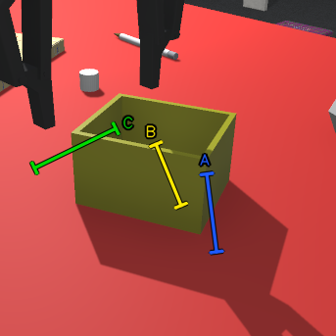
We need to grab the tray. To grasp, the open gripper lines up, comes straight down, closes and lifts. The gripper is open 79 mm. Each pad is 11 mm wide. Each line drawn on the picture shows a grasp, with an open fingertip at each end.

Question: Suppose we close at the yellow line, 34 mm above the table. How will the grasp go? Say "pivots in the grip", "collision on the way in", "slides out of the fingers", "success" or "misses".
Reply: success
